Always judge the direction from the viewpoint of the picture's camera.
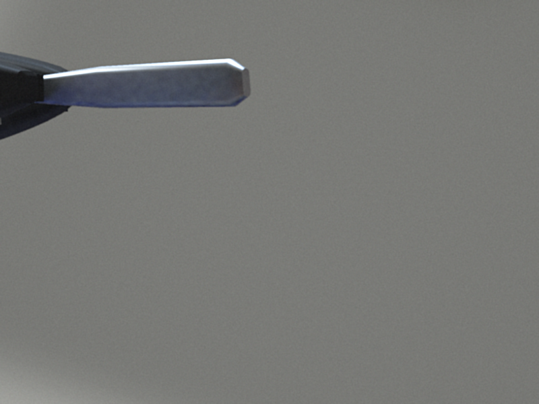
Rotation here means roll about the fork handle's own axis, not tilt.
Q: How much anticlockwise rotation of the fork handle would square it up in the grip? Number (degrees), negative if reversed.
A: -7
